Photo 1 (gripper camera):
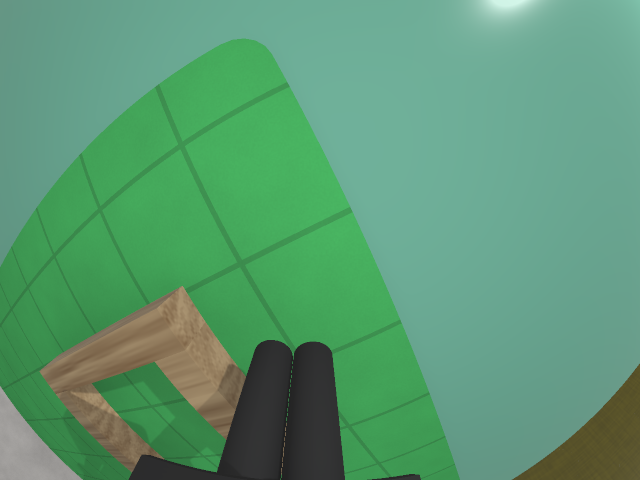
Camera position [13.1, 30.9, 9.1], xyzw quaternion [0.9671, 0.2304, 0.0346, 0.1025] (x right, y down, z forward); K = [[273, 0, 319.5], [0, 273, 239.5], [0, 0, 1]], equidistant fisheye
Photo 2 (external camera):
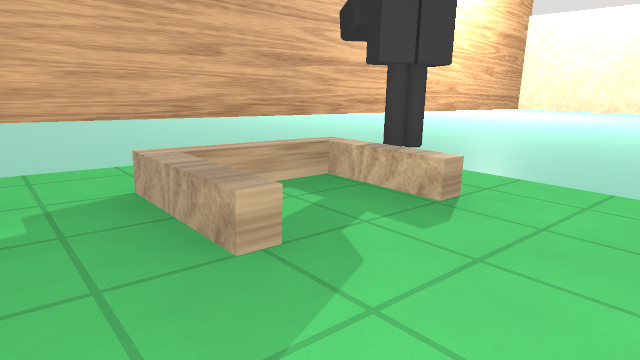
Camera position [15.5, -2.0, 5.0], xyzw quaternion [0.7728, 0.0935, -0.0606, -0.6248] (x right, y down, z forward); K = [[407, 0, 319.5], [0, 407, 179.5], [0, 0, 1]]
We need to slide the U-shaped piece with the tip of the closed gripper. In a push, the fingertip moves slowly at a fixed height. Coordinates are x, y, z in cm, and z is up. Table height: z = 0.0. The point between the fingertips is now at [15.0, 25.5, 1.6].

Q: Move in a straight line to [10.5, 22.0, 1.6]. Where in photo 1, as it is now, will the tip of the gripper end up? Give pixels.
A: [155, 364]

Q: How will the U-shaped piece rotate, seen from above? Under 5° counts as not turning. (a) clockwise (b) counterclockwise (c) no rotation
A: b

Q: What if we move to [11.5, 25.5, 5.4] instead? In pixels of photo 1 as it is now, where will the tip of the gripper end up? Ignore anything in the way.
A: [137, 383]

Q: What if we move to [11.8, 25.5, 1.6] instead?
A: [205, 314]

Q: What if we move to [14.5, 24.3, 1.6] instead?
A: [264, 373]

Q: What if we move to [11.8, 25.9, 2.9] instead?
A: [191, 325]
